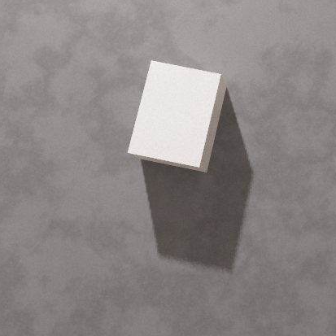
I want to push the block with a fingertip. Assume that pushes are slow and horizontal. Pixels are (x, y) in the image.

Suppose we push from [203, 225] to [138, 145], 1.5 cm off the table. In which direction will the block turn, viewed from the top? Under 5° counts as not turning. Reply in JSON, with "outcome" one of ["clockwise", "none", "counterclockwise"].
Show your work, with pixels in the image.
In the image, it goes mostly up.
The center of mass is at [179, 117].
The push's line passes left of the center of mass.
Pushing up, left of the center of mass, turns it clockwise.
Answer: {"outcome": "clockwise"}
